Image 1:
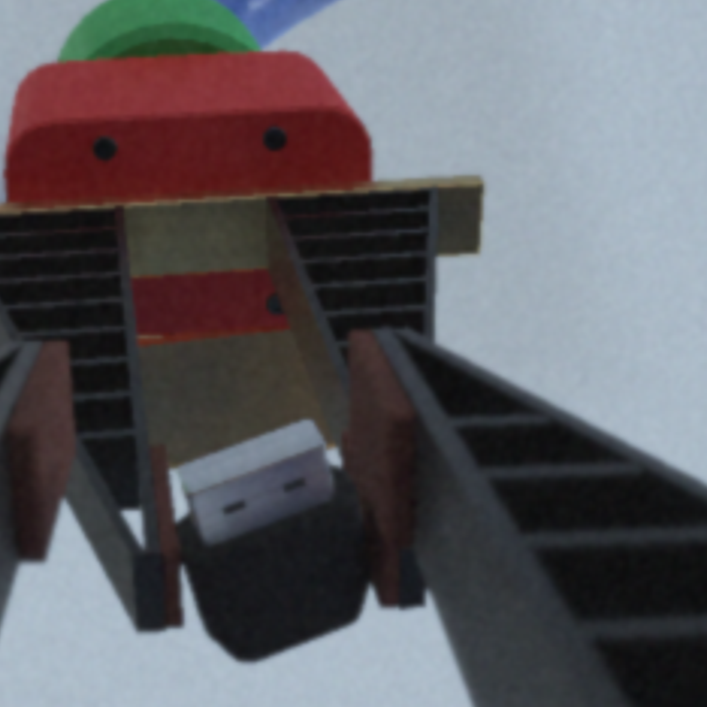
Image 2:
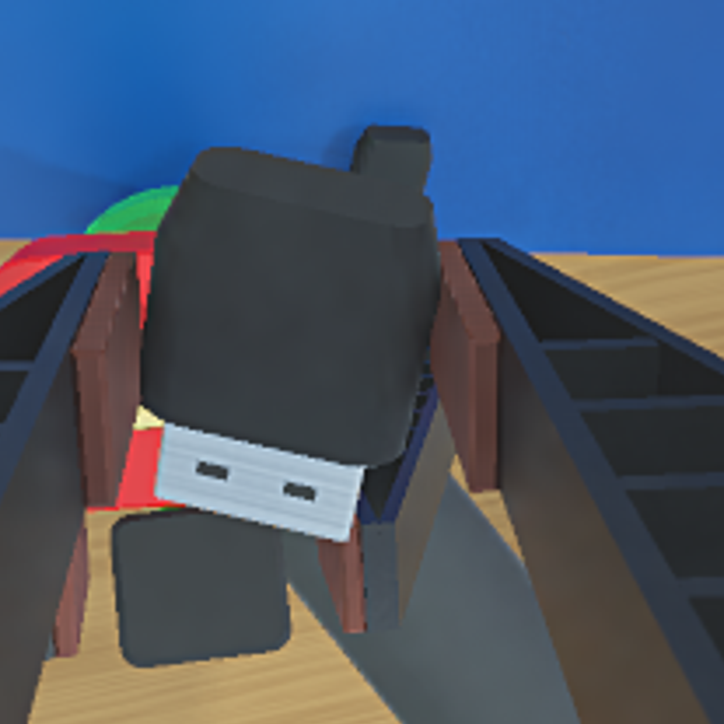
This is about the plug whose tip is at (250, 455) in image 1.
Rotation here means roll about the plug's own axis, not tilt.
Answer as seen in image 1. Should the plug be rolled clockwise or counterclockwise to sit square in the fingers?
clockwise

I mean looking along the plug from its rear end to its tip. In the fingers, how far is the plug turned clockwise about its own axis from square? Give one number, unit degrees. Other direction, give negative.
+12

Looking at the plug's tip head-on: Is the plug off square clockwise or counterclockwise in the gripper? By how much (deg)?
counterclockwise, 12°

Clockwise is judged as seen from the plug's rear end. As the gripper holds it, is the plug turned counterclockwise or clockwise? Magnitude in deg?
clockwise, 12°
